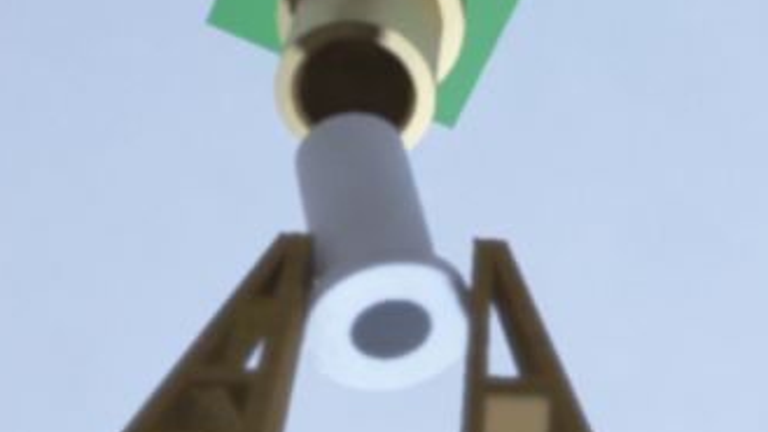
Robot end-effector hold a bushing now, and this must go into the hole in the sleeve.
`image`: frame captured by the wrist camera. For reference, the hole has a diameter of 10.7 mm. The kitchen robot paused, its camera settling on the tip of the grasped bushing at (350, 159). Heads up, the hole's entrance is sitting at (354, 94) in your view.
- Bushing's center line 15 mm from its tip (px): (377, 272)
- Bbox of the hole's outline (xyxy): [296, 41, 411, 145]
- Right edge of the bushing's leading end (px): (404, 163)
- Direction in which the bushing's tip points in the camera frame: [-0.23, -0.66, 0.71]
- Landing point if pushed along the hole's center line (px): (362, 103)
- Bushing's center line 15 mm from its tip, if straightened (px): (331, 250)
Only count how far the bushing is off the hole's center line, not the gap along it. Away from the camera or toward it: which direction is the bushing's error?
Away from the camera.
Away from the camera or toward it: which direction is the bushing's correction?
Toward the camera.
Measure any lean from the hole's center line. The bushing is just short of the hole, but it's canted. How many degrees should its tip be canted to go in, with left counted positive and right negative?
-15°
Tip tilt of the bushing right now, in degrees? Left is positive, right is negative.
+15°
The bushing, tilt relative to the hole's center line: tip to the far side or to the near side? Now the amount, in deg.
6° to the near side
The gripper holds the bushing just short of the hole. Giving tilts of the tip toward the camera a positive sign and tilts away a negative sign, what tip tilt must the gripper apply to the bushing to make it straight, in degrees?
-6°
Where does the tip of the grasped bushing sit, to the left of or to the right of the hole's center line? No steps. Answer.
Right
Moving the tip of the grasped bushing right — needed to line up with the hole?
No
